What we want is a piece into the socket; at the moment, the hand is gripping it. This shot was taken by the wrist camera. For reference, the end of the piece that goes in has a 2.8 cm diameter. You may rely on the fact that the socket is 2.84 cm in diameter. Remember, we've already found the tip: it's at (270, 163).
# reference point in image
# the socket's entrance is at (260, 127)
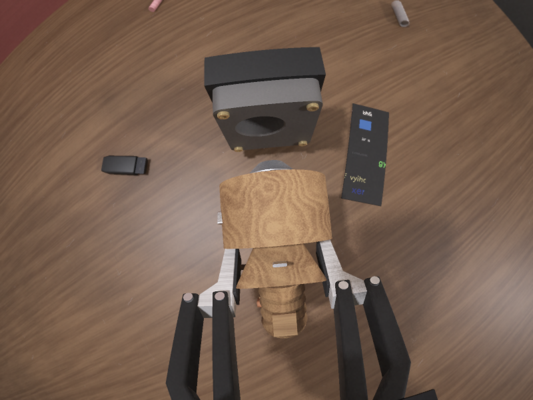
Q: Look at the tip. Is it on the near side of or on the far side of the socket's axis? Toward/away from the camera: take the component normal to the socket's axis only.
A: Near side
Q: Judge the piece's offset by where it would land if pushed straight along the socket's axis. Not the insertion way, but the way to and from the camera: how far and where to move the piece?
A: 4 mm farther from the camera
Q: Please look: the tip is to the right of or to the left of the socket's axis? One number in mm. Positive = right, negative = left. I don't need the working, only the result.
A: +4
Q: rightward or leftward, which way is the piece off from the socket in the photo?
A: rightward
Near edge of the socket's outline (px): (259, 117)
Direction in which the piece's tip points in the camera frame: [-0.09, -0.99, 0.13]
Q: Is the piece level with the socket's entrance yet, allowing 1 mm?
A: No
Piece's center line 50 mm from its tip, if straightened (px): (278, 254)
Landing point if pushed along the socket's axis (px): (266, 123)
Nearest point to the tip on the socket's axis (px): (263, 166)
